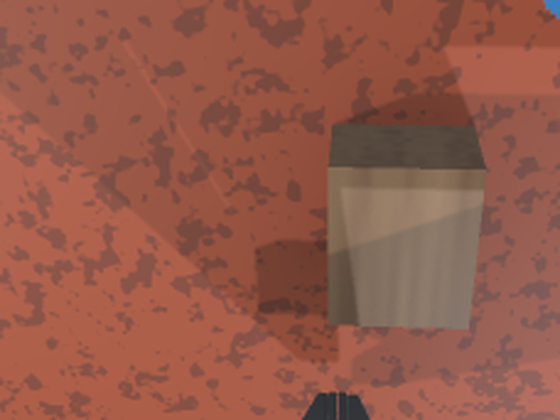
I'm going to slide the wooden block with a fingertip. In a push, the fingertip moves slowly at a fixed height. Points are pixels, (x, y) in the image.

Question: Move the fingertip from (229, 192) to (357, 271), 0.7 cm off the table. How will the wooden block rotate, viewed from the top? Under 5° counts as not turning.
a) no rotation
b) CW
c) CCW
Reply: c
